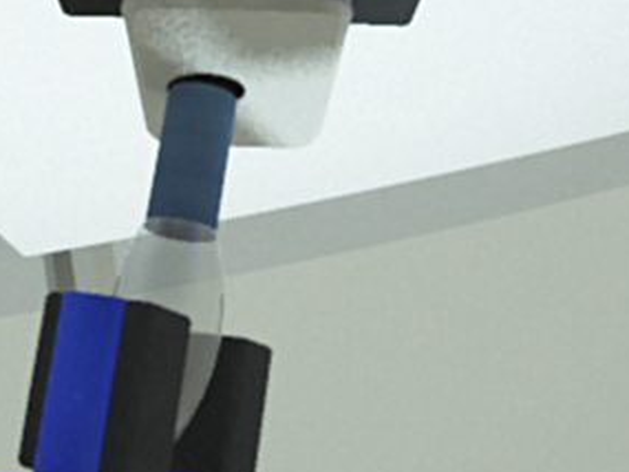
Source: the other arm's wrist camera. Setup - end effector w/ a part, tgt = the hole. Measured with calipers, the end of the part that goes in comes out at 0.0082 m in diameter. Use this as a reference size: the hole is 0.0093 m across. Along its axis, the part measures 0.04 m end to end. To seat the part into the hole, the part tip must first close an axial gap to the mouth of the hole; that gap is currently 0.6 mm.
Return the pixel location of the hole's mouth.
x=206, y=90

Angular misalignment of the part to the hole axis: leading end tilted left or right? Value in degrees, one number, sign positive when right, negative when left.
7

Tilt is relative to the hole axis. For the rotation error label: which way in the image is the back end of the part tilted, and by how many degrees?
Left, 7°

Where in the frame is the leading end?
x=203, y=96

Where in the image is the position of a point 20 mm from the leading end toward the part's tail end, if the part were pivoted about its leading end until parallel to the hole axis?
x=195, y=263

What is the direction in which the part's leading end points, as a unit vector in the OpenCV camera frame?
[0.15, -0.92, 0.37]

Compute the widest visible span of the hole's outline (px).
80 px

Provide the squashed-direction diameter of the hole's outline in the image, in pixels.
33 px

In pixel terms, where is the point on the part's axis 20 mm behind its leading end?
x=174, y=263

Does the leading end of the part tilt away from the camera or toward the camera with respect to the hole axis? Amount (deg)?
toward, 3°

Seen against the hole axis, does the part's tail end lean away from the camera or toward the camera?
away

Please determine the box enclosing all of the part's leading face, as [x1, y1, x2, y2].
[170, 82, 235, 108]

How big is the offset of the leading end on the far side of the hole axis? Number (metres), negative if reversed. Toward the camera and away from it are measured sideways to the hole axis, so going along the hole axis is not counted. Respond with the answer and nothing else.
0.0004

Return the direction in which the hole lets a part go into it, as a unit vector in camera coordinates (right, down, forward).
[0.03, -0.91, 0.41]

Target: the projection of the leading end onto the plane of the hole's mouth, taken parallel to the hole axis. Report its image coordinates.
x=203, y=91
